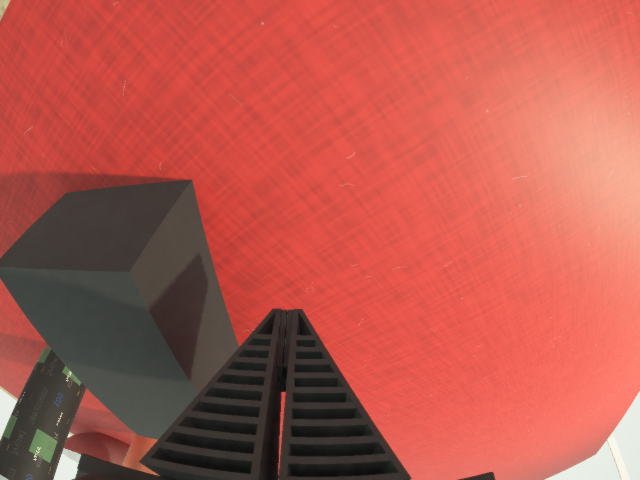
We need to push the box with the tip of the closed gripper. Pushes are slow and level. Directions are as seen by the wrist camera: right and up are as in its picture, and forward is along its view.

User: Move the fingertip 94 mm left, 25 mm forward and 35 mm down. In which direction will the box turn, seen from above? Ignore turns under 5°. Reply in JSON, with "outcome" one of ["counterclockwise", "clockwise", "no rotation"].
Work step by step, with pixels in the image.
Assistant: The push goes from (288, 323) to (123, 364).
In the image, it goes mostly left.
The center of mass is at (150, 343). Projected to the push's height, it's at (144, 358).
The push's line passes through the center of mass.
Pushing left, through the center of mass, slides it with almost no turn.
Answer: {"outcome": "no rotation"}

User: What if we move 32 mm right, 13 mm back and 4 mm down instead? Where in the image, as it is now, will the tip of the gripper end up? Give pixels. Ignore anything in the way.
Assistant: (379, 344)

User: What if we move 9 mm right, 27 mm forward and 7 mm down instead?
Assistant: (314, 323)
